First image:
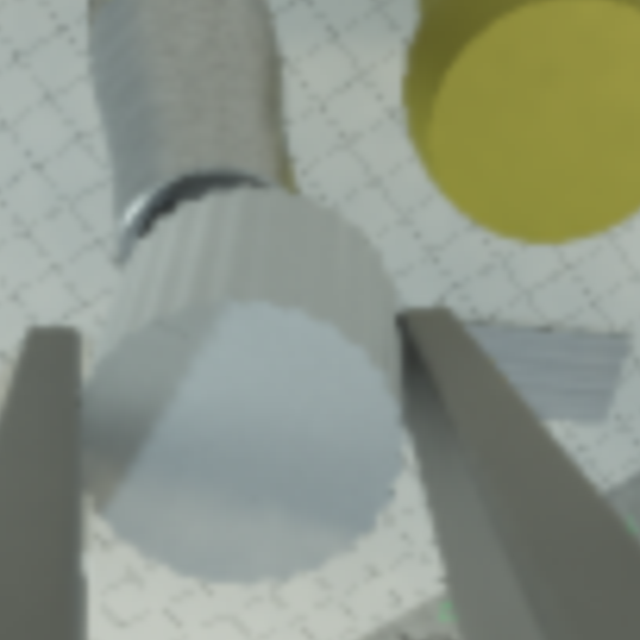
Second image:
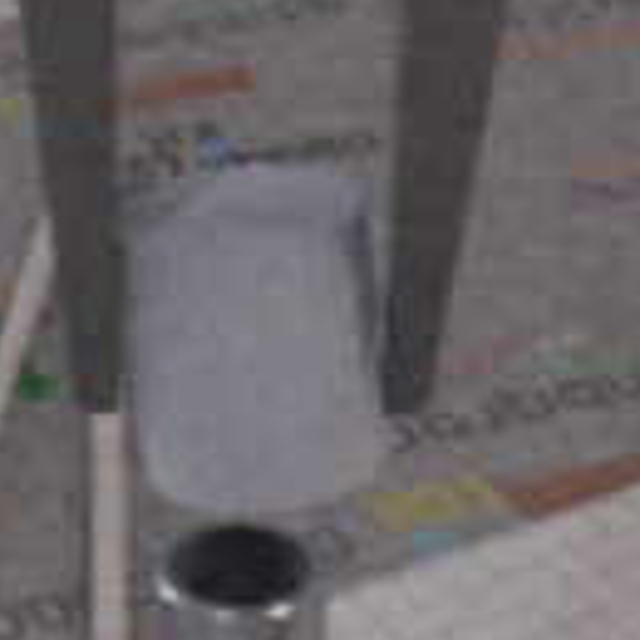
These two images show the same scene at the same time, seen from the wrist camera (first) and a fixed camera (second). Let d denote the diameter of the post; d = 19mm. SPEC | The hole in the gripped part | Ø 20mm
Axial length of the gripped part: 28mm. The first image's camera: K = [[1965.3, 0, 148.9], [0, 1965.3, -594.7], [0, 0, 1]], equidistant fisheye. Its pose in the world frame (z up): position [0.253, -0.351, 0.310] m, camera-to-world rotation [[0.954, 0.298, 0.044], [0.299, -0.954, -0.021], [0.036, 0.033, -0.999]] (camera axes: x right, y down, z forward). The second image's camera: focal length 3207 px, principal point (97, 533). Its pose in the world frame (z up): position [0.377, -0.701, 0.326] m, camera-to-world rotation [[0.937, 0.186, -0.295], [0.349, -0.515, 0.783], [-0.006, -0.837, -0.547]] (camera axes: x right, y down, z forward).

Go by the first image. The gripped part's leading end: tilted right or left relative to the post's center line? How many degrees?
7 degrees right

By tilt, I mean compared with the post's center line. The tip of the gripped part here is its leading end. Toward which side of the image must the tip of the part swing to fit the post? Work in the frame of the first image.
Left

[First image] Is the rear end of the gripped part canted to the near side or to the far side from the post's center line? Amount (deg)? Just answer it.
7 degrees to the near side
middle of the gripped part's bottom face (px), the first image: (256, 316)
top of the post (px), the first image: (214, 254)
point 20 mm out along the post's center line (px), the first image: (230, 354)
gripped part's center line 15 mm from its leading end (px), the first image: (246, 382)
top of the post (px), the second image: (240, 564)
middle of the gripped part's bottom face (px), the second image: (269, 457)
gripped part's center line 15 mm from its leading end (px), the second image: (252, 325)
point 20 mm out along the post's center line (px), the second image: (243, 403)
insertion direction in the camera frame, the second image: [0.01, 0.84, 0.55]
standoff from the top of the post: 13 mm
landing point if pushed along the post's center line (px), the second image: (266, 564)
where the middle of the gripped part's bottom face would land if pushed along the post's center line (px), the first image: (244, 252)
